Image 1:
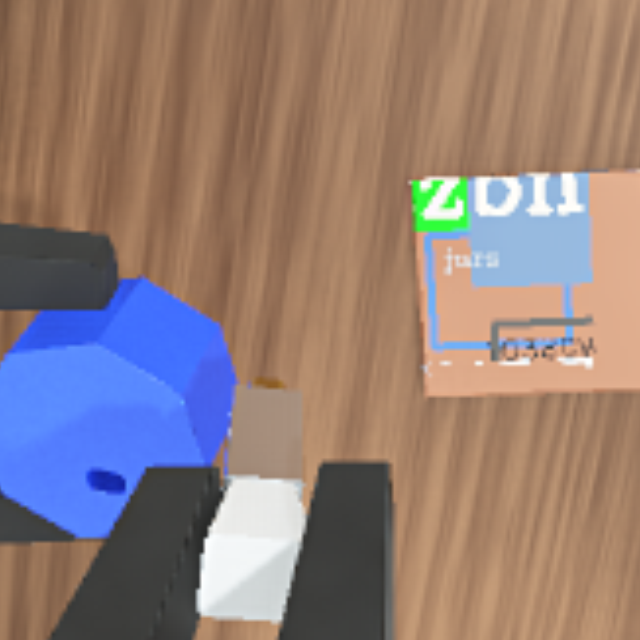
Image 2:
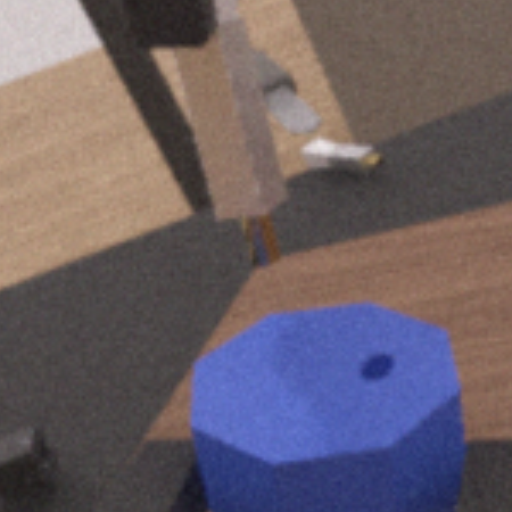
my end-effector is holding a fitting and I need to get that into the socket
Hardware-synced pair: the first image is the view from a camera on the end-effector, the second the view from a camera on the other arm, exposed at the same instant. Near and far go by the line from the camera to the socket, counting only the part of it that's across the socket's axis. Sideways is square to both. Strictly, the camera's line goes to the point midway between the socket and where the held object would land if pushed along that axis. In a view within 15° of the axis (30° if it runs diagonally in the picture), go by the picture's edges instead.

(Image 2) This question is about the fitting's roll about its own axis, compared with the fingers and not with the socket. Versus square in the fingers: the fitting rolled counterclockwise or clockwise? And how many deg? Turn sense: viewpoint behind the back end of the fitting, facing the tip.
Hard to tell from this view: probably between 28° clockwise and 0°. I'd look again from closer, or from another side.
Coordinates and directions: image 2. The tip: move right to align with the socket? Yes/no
Yes
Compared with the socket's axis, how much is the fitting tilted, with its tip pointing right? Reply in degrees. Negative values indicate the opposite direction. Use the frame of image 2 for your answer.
+5
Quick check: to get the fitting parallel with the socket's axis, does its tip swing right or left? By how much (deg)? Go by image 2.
5° left
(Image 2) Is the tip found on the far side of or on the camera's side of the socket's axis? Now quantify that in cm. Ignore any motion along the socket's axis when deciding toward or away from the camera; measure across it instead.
2.3 cm to the far side
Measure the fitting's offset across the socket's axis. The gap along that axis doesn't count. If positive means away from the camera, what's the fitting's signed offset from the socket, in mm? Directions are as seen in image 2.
+23 mm
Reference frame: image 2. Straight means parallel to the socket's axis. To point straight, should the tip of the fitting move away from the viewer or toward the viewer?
away
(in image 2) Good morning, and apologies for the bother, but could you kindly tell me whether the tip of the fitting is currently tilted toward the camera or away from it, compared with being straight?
Toward
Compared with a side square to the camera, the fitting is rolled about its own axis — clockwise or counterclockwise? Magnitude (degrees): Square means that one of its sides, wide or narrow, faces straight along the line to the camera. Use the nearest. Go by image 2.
Unclear from this view: somewhere between 56° clockwise and 21° clockwise. A closer look or another angle would help.
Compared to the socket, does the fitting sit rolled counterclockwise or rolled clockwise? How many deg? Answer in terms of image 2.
Unclear from this view: somewhere between 4° clockwise and 24° counterclockwise. A closer look or another angle would help.
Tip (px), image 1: [266, 388]
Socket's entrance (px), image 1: [105, 482]
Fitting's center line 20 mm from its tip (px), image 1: [262, 470]
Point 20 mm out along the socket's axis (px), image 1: [41, 592]
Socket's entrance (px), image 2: [377, 366]
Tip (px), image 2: [267, 262]
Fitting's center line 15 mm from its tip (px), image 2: [234, 135]
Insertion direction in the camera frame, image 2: [0.02, 0.83, 0.56]
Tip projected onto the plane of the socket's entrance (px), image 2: [268, 267]
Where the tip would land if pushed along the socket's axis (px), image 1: [268, 385]
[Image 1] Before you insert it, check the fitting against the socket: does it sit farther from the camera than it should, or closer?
Closer
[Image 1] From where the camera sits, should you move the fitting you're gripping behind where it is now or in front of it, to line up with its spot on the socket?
Behind
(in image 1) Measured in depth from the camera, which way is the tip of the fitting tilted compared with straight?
Away from the camera
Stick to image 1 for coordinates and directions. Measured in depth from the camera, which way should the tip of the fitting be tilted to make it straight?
Toward the camera
